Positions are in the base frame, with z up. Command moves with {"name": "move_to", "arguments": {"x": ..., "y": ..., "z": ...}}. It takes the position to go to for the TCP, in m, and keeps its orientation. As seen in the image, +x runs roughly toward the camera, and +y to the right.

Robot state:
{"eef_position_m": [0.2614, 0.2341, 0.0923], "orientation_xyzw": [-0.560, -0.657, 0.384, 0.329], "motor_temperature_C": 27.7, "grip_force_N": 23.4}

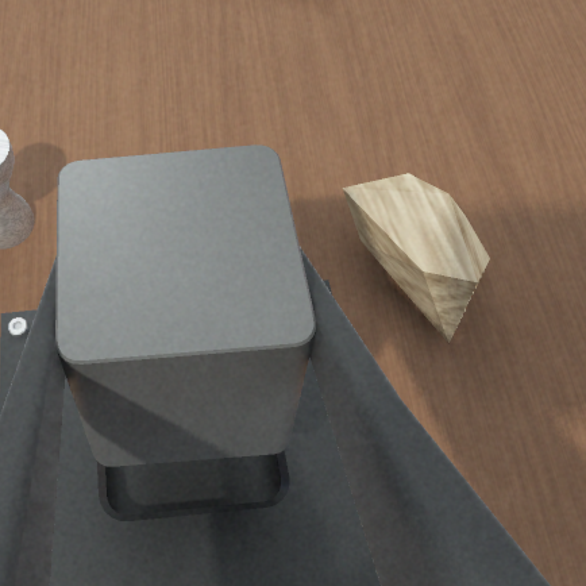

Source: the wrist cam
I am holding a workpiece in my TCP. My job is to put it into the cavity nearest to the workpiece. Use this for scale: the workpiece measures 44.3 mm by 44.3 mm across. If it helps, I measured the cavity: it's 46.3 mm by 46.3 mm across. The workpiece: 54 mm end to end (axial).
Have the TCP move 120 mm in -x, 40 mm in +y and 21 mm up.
{"name": "move_to", "arguments": {"x": 0.1414, "y": 0.2741, "z": 0.1133}}
